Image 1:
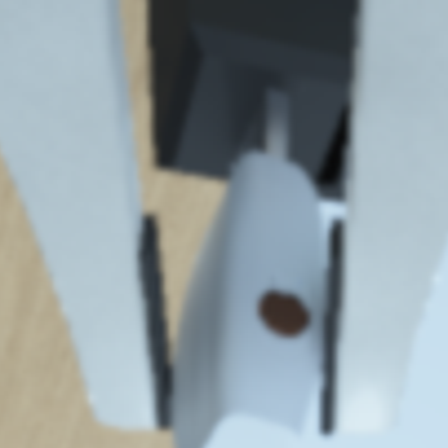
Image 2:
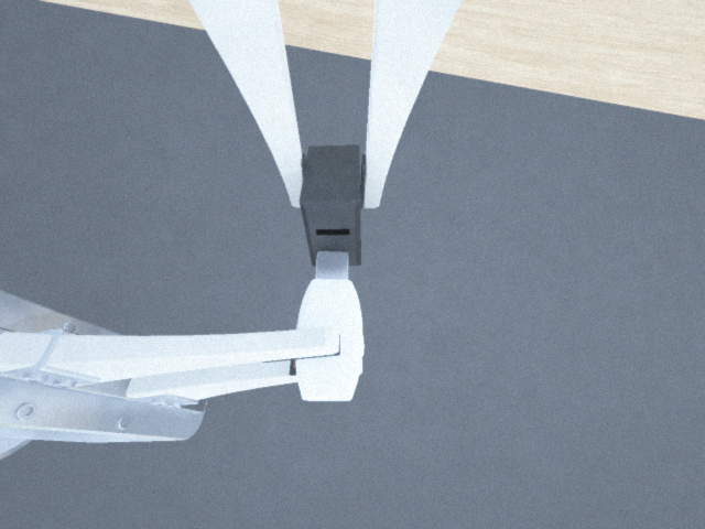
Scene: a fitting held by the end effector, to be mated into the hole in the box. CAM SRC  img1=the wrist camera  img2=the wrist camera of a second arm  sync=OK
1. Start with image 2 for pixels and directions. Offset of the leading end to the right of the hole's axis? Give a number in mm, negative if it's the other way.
0.5
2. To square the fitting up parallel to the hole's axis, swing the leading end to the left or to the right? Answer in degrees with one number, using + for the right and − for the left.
1
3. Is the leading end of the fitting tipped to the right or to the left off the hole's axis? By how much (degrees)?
1 deg left
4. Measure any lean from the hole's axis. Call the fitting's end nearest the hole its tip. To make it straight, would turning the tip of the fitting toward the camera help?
No
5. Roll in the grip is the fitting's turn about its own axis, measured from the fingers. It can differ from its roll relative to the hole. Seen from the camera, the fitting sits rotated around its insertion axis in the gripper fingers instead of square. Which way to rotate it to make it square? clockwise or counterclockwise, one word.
counterclockwise
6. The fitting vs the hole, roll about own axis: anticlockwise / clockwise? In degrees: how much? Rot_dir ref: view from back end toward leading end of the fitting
6 deg clockwise
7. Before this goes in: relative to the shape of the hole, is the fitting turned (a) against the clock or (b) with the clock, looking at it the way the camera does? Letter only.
b
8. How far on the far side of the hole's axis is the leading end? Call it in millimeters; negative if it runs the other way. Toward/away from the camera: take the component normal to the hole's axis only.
10.3
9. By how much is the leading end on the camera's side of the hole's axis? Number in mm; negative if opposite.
-10.3
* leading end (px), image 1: (260, 130)
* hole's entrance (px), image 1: (340, 147)
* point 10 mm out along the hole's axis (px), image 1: (349, 205)
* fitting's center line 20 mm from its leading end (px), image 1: (253, 248)
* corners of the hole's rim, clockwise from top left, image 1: (345, 102), (369, 107), (335, 188), (313, 184)
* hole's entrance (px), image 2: (332, 232)
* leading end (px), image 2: (332, 253)
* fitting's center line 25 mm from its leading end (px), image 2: (330, 315)
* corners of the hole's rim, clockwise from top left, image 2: (315, 229), (349, 228), (350, 234), (316, 235)
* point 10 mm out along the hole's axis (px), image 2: (331, 253)
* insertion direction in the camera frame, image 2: [0.00, -0.77, 0.64]
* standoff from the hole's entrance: 0.8 mm
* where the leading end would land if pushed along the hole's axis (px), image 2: (333, 252)
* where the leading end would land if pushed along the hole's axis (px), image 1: (259, 125)
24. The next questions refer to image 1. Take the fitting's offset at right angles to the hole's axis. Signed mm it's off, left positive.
9.2 mm
